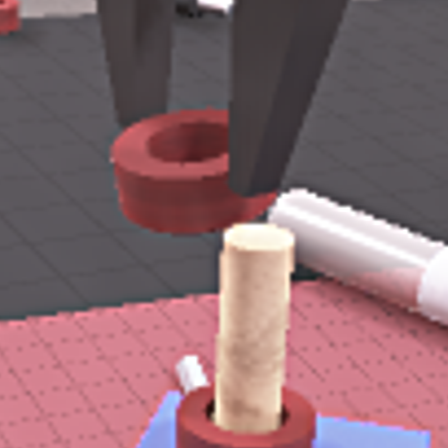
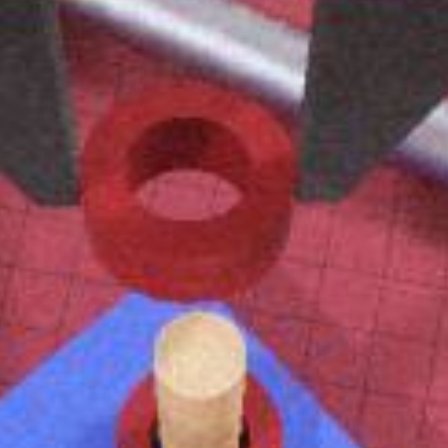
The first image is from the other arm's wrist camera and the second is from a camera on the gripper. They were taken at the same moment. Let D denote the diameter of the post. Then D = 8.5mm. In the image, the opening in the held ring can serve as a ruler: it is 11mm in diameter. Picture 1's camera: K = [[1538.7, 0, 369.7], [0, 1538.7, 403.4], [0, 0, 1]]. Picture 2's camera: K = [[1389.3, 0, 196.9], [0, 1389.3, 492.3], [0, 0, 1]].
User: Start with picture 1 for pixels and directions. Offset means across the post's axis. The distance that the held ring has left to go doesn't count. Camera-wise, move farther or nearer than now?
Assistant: Farther

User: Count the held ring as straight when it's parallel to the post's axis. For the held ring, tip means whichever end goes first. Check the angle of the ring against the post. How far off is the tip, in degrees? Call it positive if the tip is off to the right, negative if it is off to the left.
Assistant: +9°

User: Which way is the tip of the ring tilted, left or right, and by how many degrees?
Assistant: Right, 9 degrees

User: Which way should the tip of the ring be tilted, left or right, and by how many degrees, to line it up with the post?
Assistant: Left, 9 degrees

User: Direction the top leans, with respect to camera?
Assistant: Toward the camera.

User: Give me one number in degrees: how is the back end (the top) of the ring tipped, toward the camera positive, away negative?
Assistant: +6°

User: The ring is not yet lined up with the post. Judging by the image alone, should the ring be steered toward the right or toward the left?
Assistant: Toward the right

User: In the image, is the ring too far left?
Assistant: Yes
